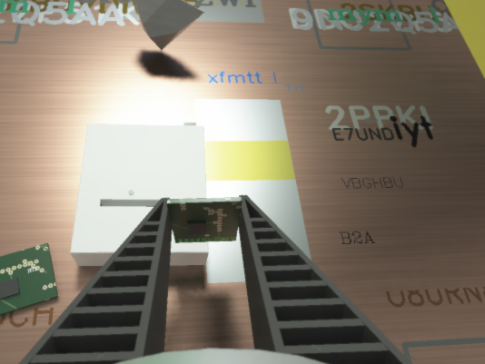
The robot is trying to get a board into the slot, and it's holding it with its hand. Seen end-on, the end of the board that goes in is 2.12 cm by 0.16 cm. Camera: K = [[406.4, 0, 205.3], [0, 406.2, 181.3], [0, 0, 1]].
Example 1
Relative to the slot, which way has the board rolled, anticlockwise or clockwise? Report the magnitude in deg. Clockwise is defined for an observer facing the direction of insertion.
0°
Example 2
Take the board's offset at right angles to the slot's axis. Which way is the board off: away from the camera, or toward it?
toward
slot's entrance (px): [130, 203]
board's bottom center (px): [205, 240]
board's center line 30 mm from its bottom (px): [204, 202]
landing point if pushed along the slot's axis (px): [204, 245]
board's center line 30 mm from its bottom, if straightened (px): [214, 202]
